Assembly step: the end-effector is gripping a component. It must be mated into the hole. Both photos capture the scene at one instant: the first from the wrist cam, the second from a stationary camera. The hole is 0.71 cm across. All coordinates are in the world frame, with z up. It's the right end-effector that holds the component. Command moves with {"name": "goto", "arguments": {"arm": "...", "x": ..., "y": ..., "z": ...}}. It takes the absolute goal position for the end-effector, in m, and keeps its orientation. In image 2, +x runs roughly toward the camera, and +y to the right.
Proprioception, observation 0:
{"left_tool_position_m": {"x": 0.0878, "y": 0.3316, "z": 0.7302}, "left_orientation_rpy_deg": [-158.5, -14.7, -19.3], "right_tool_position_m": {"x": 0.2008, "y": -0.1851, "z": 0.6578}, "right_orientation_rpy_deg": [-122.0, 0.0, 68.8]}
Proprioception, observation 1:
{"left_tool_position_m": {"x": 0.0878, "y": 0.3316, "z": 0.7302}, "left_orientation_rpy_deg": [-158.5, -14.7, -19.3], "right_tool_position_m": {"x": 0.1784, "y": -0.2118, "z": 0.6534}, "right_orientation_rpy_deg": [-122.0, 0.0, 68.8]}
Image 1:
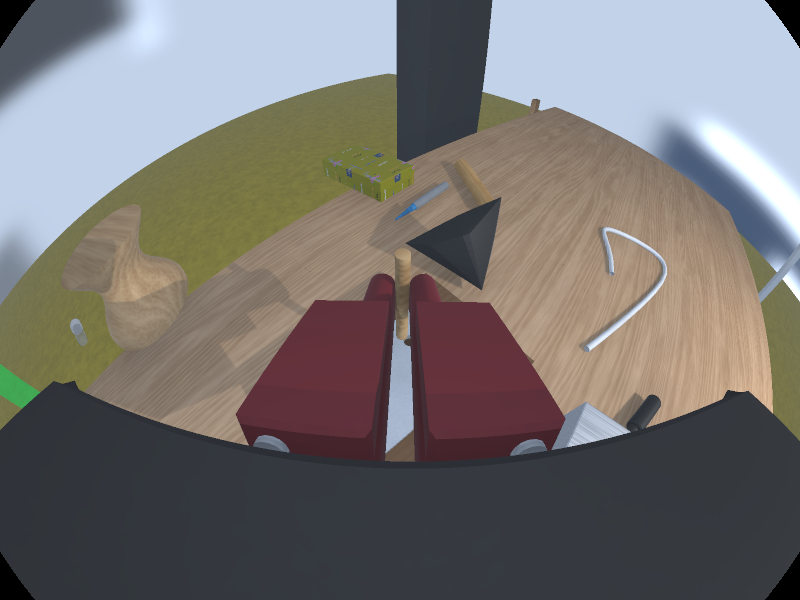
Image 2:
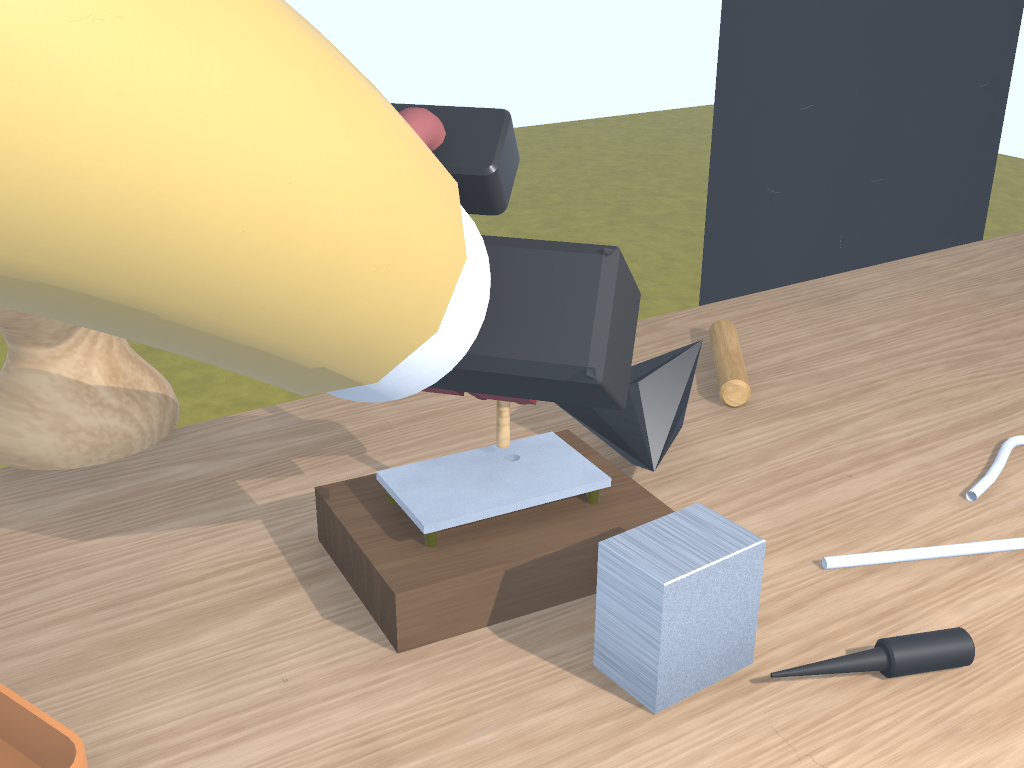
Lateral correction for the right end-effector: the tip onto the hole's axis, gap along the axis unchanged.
{"name": "goto", "arguments": {"arm": "right", "x": 0.1804, "y": -0.2077, "z": 0.6534}}
